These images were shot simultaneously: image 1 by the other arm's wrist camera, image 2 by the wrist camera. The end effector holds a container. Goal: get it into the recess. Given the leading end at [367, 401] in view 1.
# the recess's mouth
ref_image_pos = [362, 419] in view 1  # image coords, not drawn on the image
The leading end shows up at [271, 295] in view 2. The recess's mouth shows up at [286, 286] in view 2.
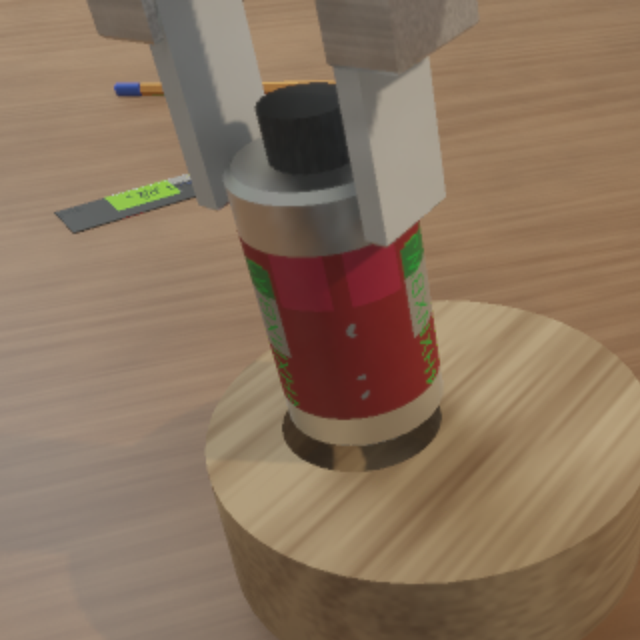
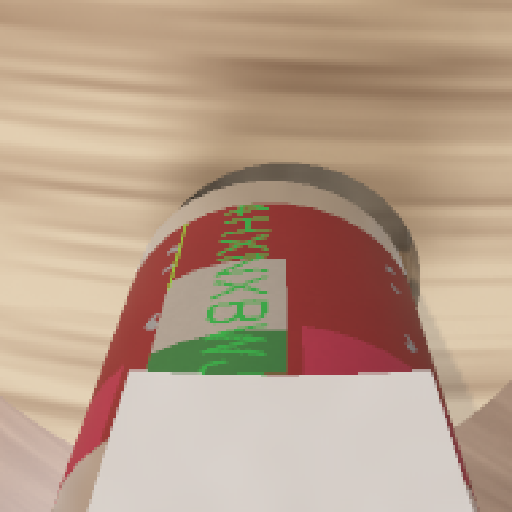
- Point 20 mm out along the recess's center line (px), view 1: [354, 358]
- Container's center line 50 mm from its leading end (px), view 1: [331, 232]
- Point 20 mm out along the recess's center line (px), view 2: [282, 347]
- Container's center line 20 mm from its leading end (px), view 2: [269, 367]
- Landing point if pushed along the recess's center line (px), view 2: [272, 282]
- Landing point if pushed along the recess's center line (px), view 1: [369, 416]

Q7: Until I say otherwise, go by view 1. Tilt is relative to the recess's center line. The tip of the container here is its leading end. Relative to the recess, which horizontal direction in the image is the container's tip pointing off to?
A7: Right

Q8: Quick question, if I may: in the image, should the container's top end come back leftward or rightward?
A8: It should come back 4.1° rightward.

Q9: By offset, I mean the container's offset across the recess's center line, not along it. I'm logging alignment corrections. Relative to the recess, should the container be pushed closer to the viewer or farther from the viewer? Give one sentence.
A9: It should be pushed closer to the viewer.
